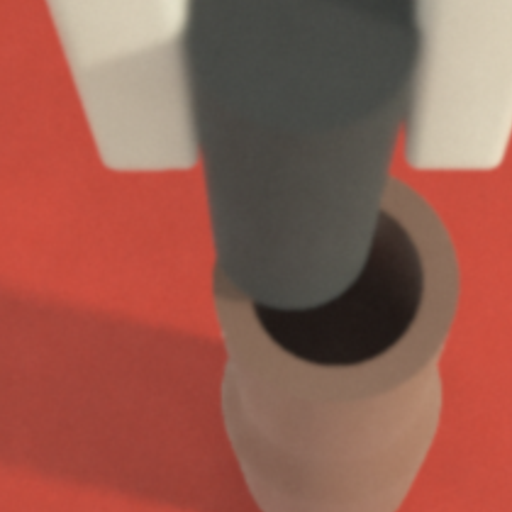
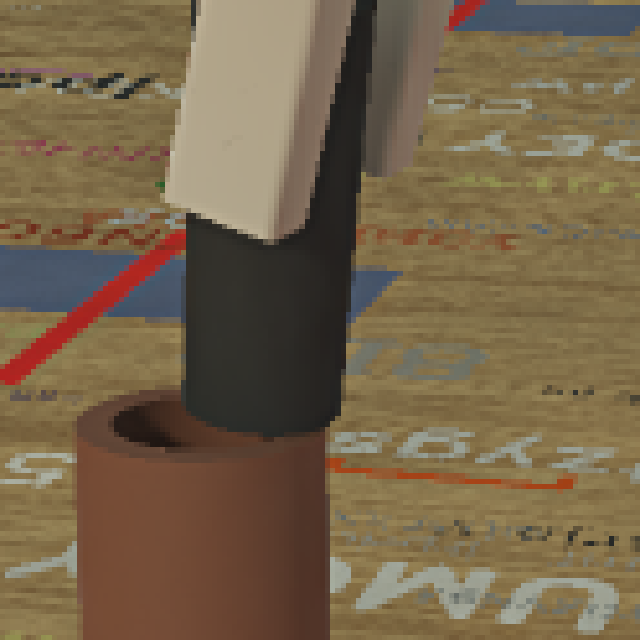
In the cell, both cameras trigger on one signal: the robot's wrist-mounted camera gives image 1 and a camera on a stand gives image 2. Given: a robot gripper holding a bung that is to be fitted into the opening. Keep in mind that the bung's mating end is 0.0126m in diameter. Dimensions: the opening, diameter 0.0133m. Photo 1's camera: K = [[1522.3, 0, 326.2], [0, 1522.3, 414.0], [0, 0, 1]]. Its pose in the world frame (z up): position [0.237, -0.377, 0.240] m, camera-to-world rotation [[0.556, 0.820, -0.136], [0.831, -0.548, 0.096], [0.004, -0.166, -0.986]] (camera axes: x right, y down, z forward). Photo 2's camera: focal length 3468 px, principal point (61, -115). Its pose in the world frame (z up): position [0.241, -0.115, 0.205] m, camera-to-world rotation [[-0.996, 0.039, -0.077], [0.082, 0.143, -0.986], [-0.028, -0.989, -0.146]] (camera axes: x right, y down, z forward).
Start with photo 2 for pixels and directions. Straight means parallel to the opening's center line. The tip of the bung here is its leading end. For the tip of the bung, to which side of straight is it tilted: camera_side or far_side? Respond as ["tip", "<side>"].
["tip", "far_side"]
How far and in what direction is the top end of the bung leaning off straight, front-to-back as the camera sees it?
5° toward the camera
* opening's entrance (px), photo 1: (335, 281)
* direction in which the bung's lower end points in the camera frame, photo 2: [-0.04, 0.97, 0.23]
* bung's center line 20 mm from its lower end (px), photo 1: (298, 114)
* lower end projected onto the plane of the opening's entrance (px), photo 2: (261, 415)
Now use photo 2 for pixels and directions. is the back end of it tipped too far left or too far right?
right
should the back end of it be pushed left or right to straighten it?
left
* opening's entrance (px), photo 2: (200, 422)
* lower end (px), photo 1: (291, 235)
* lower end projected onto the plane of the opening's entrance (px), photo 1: (291, 237)
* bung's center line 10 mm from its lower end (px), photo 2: (268, 275)
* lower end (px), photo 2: (261, 405)
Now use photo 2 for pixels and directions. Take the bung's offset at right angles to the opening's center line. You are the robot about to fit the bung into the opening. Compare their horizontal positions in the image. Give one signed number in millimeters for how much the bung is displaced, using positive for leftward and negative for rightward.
-4.5 mm
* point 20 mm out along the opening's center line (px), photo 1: (339, 200)
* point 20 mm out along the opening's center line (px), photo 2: (194, 154)
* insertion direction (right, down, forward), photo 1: [0.00, 0.17, 0.99]
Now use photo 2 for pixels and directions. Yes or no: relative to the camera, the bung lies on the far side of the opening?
Yes
